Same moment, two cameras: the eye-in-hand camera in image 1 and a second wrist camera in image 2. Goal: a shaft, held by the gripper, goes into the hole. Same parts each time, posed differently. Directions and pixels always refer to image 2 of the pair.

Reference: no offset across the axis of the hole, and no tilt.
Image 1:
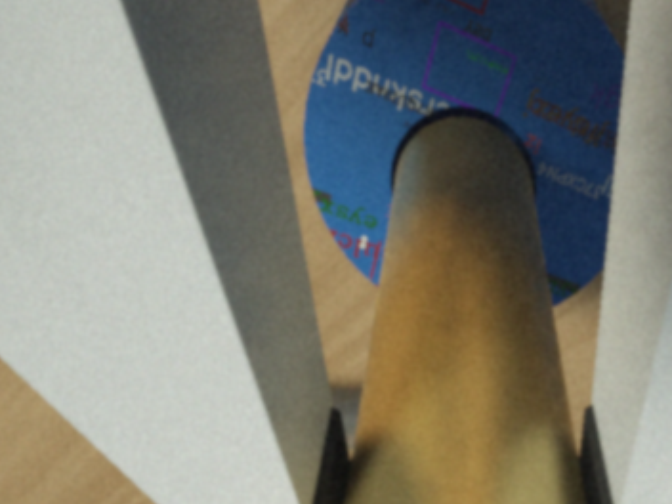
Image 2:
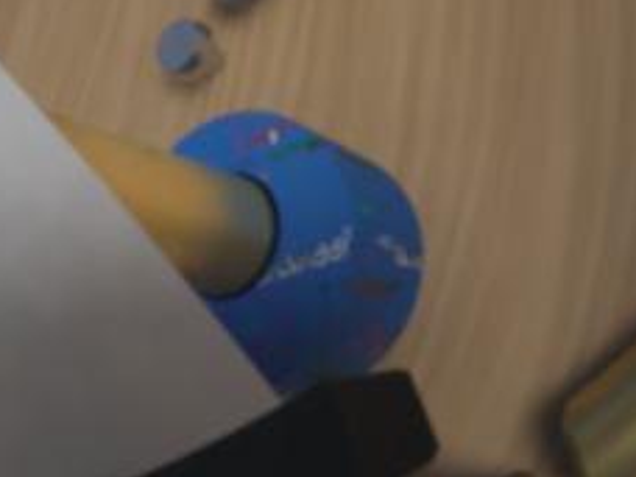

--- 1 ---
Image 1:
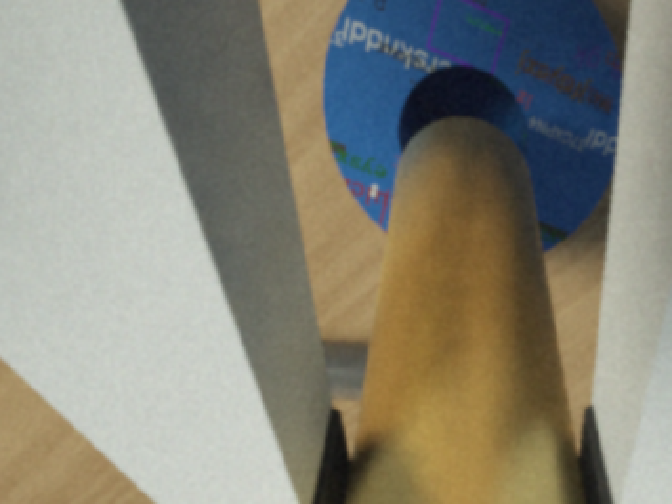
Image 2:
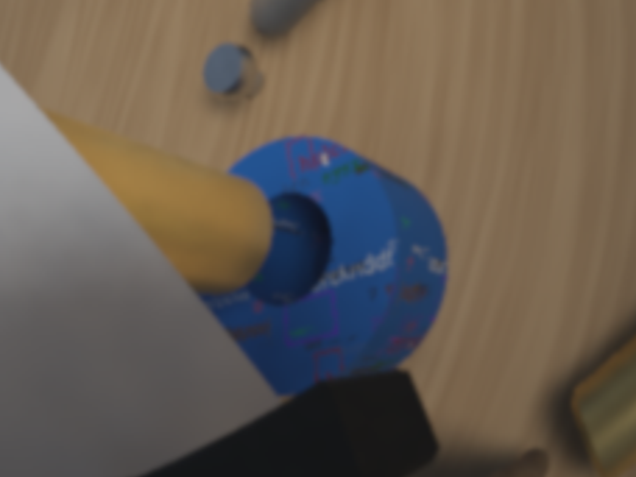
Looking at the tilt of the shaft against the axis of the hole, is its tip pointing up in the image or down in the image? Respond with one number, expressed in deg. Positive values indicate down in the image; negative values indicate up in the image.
0
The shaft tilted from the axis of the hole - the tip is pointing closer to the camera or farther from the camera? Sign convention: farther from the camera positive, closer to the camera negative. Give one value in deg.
0
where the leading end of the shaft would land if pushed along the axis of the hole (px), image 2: [283, 248]

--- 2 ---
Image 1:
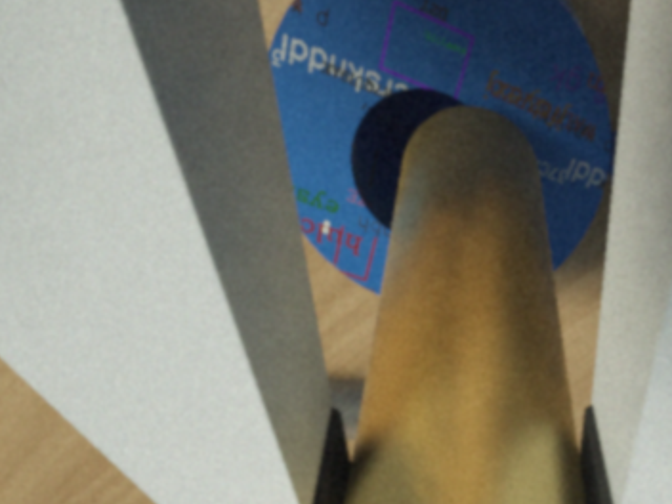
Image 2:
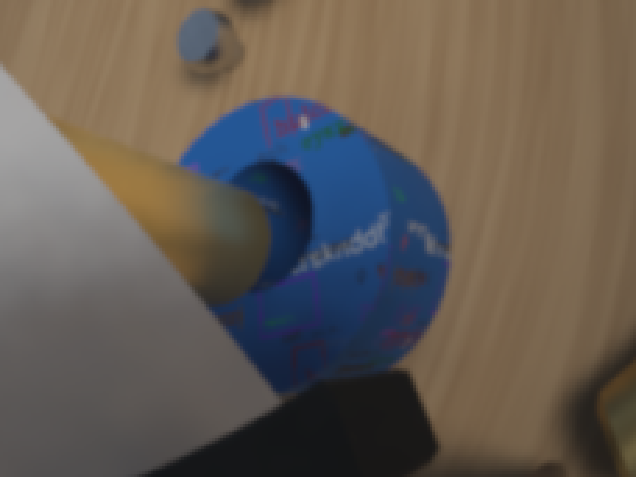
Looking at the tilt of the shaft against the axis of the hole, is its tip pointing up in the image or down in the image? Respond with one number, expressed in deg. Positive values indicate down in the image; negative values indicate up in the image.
1
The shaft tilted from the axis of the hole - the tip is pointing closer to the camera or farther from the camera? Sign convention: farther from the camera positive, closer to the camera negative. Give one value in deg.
0
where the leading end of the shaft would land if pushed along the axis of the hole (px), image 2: [228, 248]

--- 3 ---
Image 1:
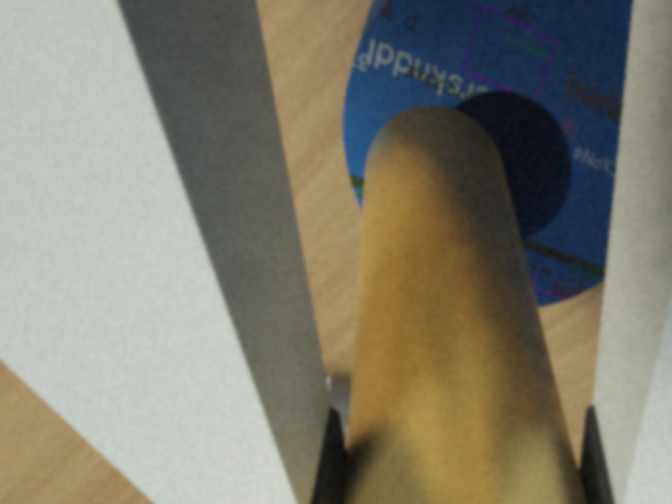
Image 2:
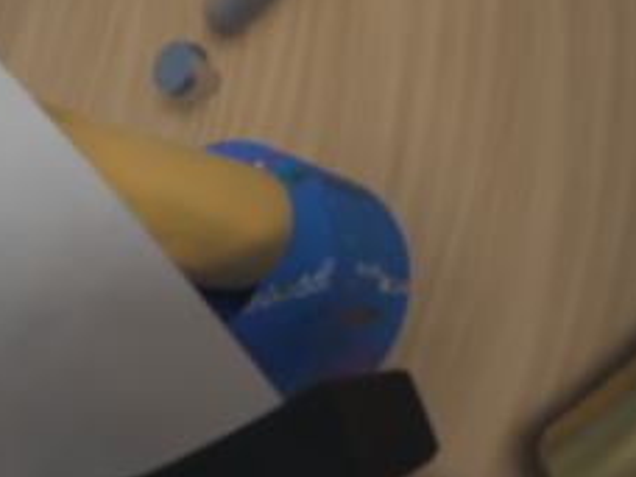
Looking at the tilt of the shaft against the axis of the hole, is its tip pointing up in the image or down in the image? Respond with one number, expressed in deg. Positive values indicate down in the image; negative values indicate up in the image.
-1
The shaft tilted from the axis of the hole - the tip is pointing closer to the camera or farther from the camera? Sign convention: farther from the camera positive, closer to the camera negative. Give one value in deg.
-3
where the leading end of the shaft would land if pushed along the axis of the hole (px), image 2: [253, 229]

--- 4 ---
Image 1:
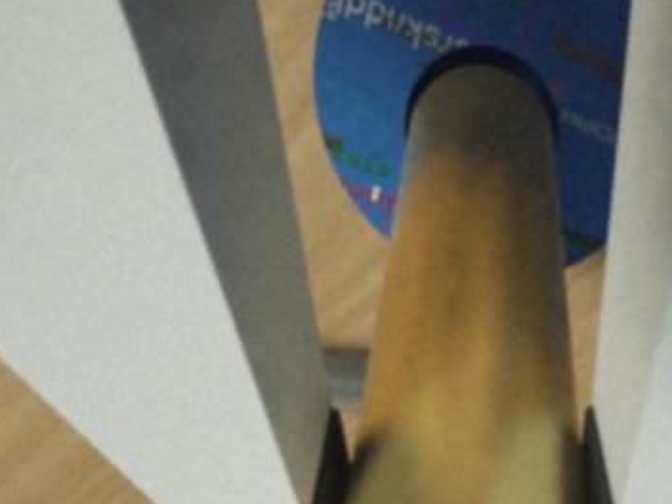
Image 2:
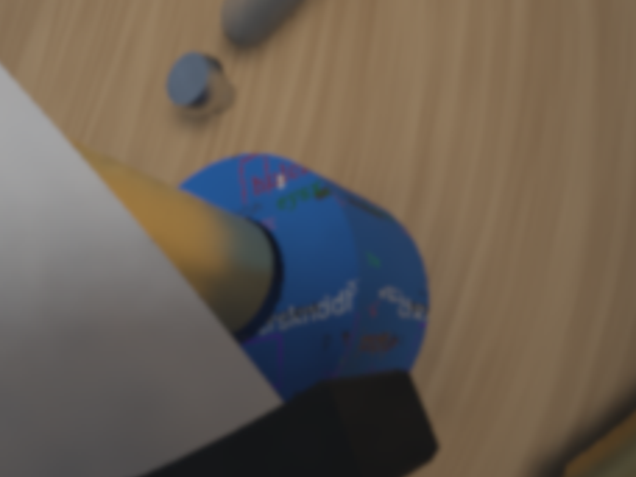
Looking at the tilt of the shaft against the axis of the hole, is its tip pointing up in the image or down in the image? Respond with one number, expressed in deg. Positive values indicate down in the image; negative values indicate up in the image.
3
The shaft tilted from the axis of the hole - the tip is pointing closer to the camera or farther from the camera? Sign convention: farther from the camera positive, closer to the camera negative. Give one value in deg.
-1
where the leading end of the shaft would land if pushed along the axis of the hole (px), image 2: [228, 279]

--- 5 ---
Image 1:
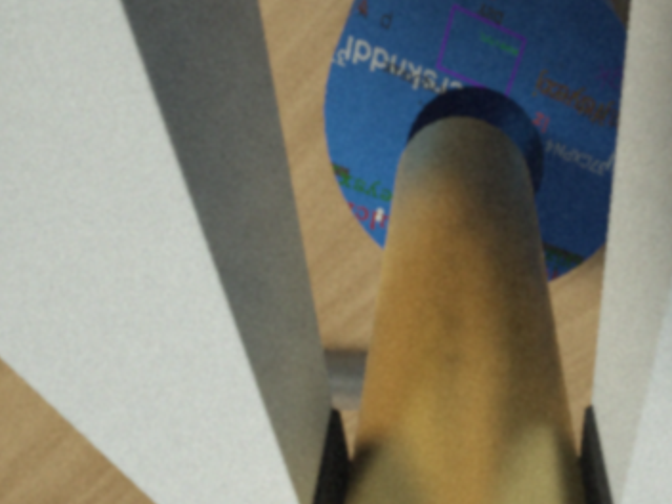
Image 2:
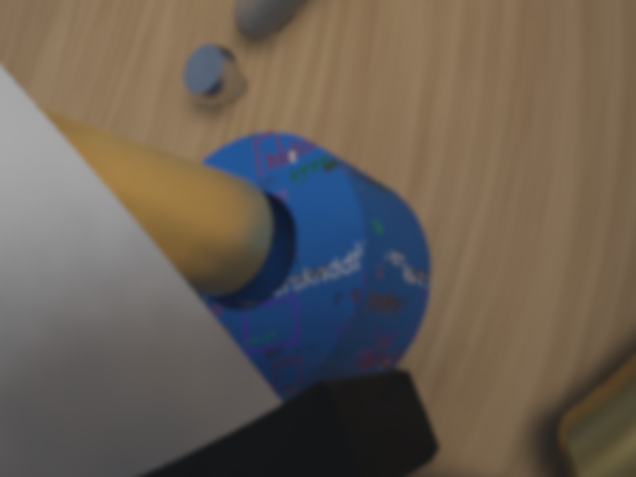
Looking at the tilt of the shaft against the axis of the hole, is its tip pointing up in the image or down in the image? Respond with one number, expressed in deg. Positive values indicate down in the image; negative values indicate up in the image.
-2
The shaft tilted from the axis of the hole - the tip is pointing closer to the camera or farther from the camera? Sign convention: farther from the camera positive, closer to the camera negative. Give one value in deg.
2
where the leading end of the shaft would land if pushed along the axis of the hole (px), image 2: [253, 244]
